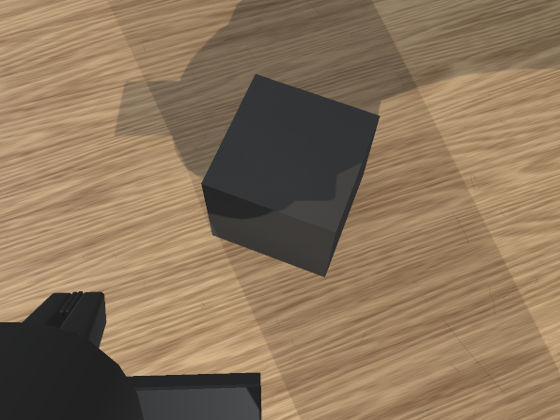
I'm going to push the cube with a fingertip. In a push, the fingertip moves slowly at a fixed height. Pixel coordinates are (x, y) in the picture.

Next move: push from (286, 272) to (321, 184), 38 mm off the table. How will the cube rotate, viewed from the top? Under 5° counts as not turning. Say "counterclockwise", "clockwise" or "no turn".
counterclockwise
